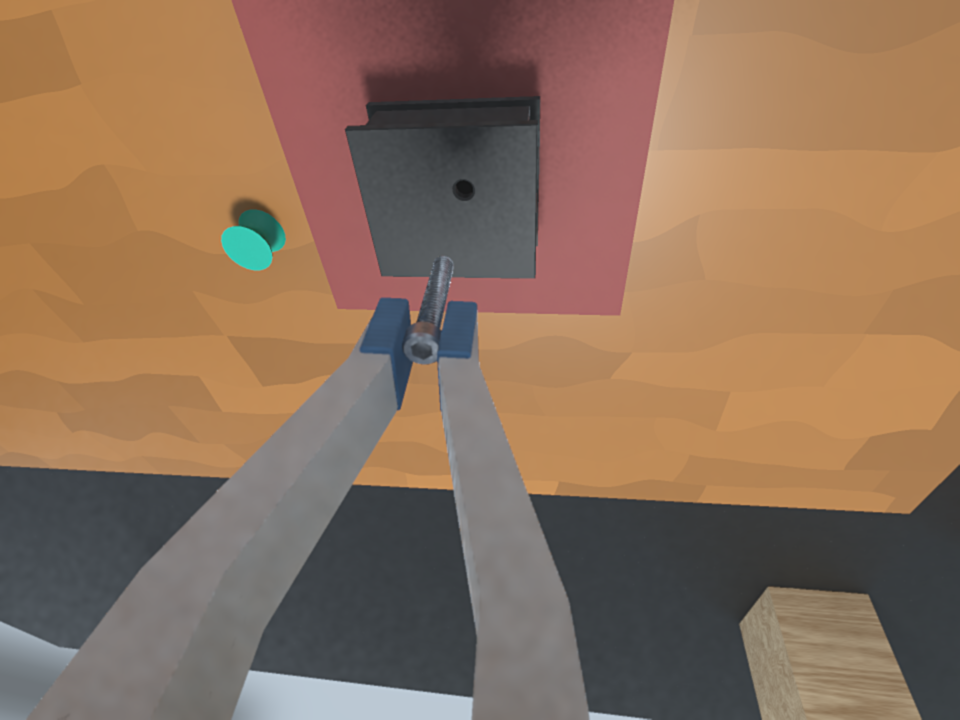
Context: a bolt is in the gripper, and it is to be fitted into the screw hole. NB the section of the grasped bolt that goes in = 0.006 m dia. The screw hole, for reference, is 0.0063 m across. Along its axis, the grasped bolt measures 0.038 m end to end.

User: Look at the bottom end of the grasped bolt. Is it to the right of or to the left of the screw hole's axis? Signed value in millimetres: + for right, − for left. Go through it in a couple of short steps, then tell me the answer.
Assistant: Tip at (443, 264), screw hole at (463, 190)
Gap along the axis ≈ 40.5 mm
Pushed straight in, it lands at (464, 198)
Its miss has a component of 3.0 px right
Scale that way ≈ 2.97 px/mm
Offset = 3.0 / 2.97 = 1.0 mm
Answer: 1.0
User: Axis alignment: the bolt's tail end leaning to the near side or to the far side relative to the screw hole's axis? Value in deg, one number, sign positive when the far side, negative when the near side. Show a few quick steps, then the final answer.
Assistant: If it were straight, the bolt would be seen about 35° from end-on
It's seen about 31° from end-on
Its tail end leans 35 - 31 = 4° to the near side, so its tip points to the far side
Answer: -4
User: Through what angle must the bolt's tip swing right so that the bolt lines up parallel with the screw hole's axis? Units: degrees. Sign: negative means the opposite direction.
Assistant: 2
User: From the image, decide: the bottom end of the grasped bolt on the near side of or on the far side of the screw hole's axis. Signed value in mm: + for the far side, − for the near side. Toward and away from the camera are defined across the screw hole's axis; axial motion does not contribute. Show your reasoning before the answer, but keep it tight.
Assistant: Tip at (443, 264), screw hole at (463, 190)
Gap along the axis ≈ 40.5 mm
Pushed straight in, it lands at (464, 198)
Its miss has a component of 7.5 px to the far side
Scale that way ≈ 2.74 px/mm
Offset = 7.5 / 2.74 = 2.7 mm
Answer: 2.7
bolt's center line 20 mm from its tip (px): (433, 304)
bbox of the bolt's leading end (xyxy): [433, 255, 453, 273]
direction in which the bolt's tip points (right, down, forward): [0.07, -0.65, 0.76]
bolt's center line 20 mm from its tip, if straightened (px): (429, 308)
